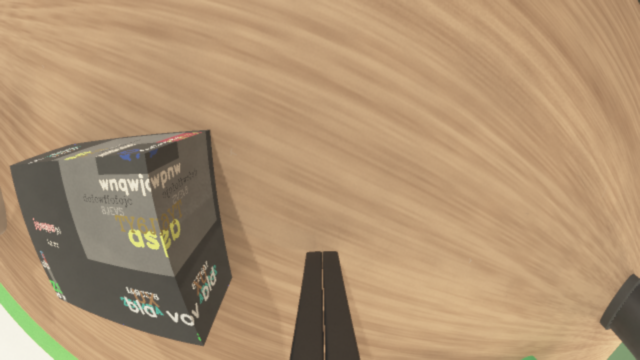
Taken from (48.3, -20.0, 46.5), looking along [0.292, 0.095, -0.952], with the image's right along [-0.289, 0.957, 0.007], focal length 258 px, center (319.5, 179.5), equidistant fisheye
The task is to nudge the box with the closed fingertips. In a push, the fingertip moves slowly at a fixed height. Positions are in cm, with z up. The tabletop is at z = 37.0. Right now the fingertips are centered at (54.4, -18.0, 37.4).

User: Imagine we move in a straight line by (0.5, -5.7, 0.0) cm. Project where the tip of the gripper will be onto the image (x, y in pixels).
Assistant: (194, 229)

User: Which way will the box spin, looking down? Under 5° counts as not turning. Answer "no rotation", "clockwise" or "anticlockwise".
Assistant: no rotation
